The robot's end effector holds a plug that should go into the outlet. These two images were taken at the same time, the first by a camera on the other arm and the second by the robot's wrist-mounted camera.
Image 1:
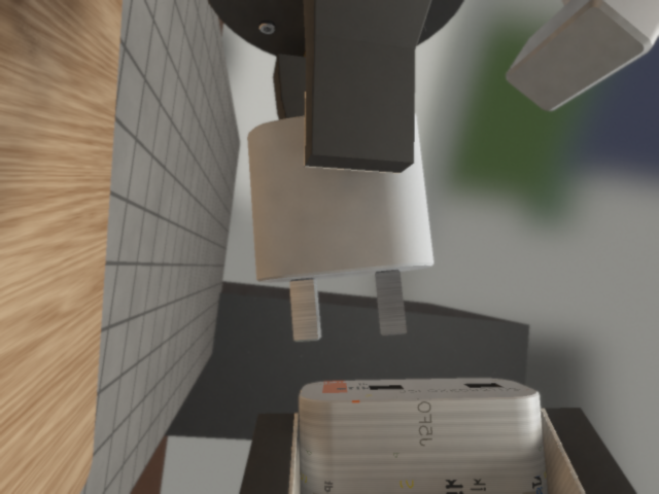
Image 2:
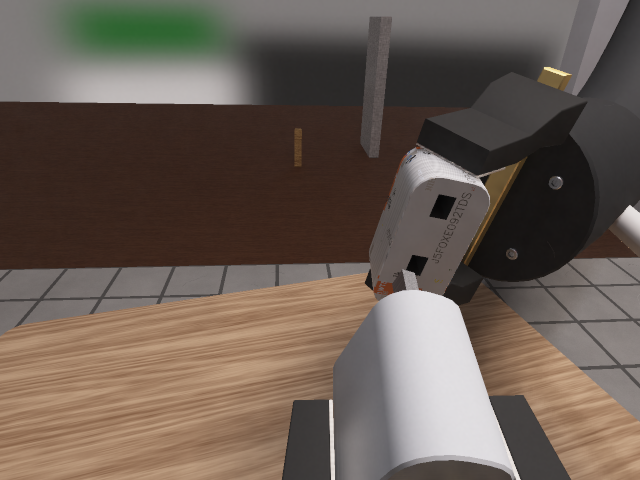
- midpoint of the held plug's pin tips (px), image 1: (350, 337)
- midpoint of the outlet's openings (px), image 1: (434, 386)
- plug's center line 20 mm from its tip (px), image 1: (343, 259)
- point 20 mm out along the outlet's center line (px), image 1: (429, 298)
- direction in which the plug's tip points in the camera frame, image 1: [0.09, 0.99, -0.12]
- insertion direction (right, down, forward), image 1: [0.02, 0.99, -0.15]
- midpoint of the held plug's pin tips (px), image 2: (386, 301)
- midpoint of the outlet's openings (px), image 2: (428, 237)
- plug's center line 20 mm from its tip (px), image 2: (394, 357)
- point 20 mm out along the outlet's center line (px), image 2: (443, 281)
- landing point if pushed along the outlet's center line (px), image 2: (382, 278)
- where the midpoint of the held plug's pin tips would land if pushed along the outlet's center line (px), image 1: (351, 381)

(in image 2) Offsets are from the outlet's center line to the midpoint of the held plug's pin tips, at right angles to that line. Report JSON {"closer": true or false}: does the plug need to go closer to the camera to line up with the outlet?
{"closer": true}

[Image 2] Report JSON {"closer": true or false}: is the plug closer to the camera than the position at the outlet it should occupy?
{"closer": false}

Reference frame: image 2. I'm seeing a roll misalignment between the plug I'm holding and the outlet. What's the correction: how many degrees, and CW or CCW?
9° CCW

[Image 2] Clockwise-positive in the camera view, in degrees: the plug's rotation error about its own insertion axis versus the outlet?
9°

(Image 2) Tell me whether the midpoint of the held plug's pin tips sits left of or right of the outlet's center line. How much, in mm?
left, 17 mm

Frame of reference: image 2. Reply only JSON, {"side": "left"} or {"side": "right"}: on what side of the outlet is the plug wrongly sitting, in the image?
{"side": "left"}

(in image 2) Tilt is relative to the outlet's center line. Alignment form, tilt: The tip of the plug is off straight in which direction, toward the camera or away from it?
The tip is off straight by 4° toward the camera.

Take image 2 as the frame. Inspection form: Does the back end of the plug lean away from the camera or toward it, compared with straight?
The back end leans 4° away from the camera.

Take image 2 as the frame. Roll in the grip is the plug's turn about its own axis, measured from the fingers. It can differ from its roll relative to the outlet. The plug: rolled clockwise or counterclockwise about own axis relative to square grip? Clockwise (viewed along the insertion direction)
clockwise
